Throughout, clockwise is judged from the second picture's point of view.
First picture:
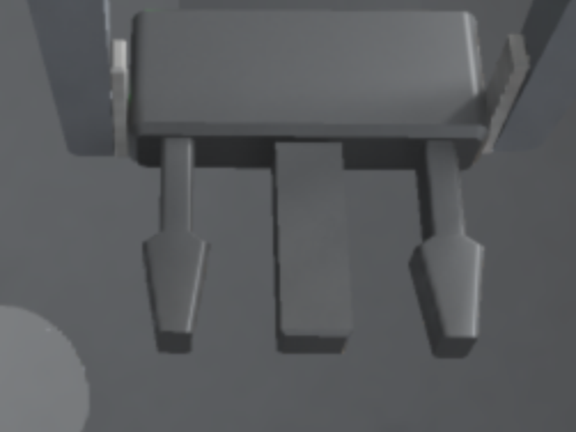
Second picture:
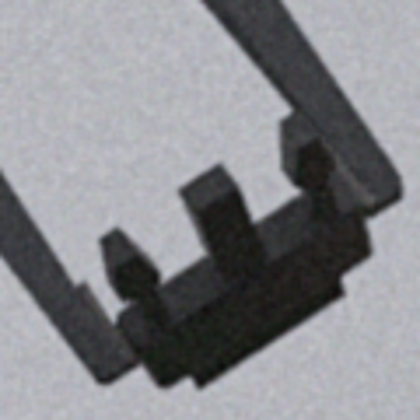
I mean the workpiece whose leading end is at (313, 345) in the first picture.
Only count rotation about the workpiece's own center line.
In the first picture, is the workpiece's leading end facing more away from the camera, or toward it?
toward
